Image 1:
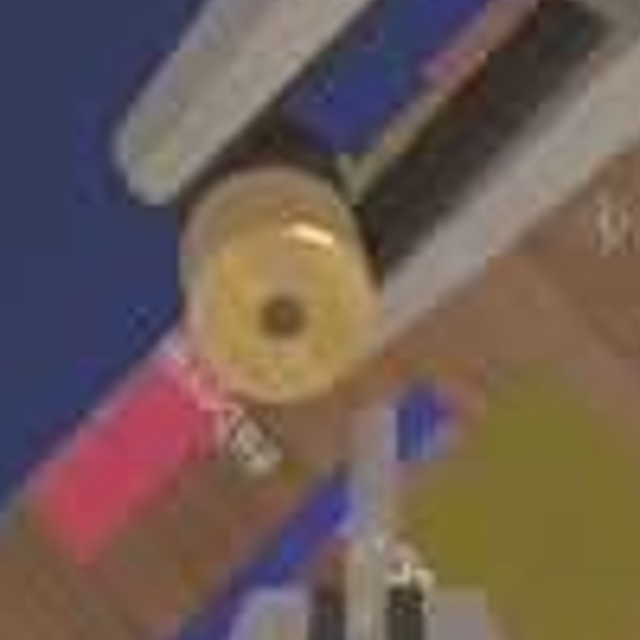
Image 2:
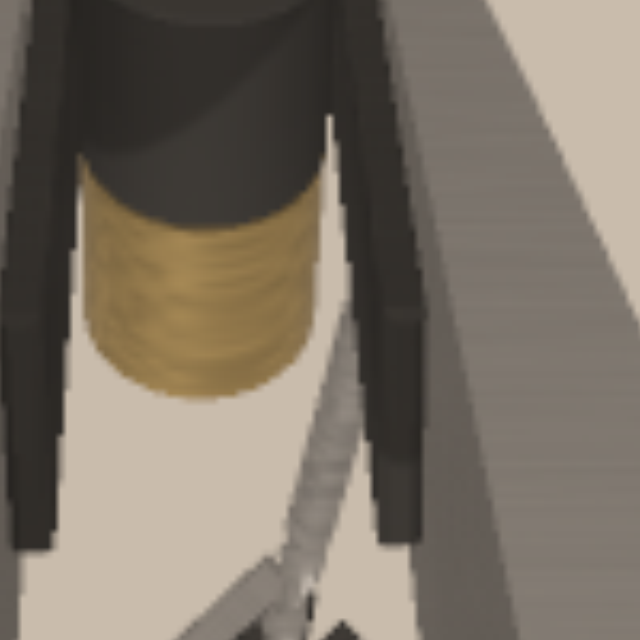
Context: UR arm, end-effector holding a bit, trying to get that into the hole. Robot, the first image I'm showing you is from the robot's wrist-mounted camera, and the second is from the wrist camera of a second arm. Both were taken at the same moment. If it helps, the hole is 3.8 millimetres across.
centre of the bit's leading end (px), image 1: (375, 421)
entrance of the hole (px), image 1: (282, 317)
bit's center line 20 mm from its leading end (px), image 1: (371, 529)
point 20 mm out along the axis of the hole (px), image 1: (302, 426)
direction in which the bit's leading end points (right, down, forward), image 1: [0.01, -0.31, 0.95]
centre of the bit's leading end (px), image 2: (369, 308)
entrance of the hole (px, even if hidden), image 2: (199, 308)
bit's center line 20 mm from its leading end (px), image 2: (319, 492)
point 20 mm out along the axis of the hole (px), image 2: (193, 509)
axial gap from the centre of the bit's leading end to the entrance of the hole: 0.11 cm
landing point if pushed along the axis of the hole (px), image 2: (370, 296)
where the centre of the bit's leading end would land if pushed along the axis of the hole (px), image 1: (374, 415)

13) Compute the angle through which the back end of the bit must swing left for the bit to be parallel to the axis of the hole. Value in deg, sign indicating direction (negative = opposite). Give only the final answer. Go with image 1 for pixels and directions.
-6

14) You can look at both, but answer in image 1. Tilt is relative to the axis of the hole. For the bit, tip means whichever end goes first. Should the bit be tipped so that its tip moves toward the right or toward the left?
Its tip should move toward the left.

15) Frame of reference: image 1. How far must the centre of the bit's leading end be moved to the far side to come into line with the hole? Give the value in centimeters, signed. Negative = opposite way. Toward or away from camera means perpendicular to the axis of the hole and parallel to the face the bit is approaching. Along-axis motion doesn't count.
-0.99

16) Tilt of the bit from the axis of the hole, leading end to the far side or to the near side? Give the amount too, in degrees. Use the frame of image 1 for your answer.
4° to the far side

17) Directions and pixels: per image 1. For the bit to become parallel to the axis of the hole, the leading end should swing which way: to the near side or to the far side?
near side

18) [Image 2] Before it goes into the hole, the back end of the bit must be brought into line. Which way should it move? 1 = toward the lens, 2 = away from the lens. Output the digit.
1
